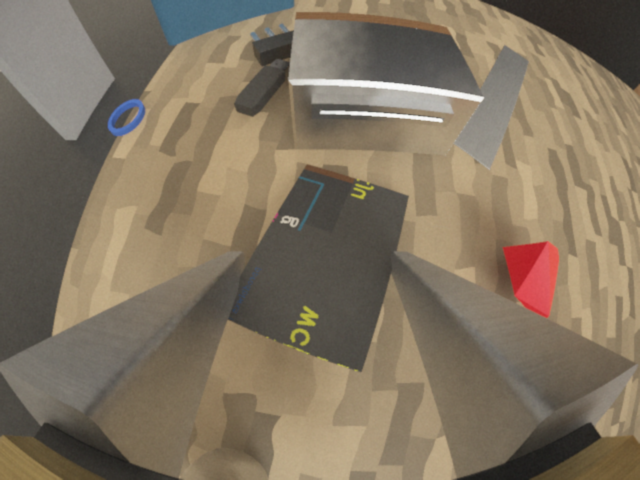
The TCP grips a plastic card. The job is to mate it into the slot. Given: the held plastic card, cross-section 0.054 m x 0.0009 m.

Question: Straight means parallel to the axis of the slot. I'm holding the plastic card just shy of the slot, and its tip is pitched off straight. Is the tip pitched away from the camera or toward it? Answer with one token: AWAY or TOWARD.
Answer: AWAY
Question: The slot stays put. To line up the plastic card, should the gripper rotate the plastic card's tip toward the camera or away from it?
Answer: Rotate the tip 21° toward the camera.
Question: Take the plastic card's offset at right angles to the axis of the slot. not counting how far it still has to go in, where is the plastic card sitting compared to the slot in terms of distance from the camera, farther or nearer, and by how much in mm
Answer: farther, 30.6 mm
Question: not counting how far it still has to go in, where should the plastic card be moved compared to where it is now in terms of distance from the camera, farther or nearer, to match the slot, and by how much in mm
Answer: nearer, 30.6 mm
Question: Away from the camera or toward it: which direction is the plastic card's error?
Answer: Away from the camera.
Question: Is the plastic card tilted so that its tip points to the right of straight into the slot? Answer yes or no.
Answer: yes
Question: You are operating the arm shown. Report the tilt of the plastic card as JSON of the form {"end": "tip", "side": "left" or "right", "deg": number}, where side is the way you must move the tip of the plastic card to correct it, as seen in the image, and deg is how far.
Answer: {"end": "tip", "side": "left", "deg": 16}
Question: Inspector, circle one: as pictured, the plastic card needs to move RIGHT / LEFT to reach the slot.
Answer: Right
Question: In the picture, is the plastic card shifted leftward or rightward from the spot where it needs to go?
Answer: It's shifted leftward.
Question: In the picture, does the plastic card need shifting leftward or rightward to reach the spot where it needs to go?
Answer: It needs shifting rightward.
